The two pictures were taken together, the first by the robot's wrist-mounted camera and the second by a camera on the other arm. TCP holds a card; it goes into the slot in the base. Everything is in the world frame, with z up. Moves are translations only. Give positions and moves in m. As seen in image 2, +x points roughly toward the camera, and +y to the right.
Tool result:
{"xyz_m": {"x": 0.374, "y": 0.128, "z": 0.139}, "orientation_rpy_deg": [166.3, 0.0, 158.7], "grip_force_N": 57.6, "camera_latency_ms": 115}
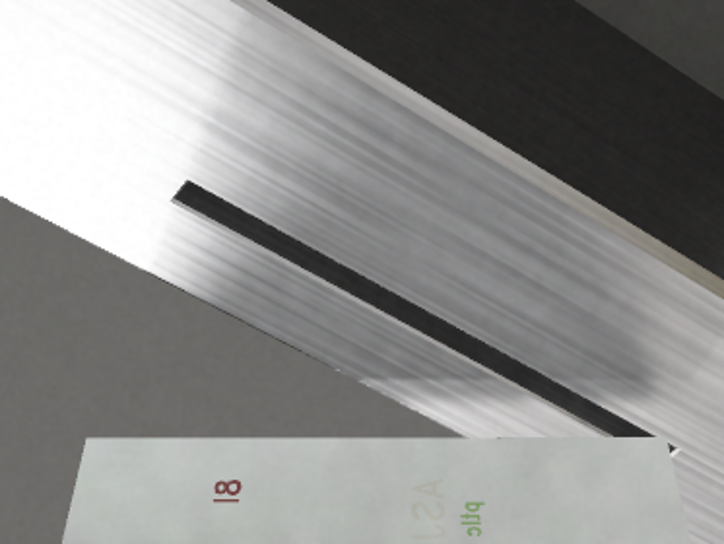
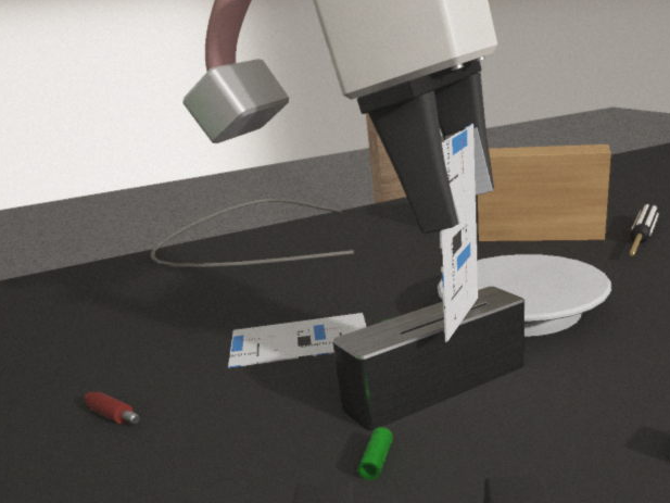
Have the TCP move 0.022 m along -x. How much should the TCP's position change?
{"x": -0.022, "y": 0.000, "z": 0.000}
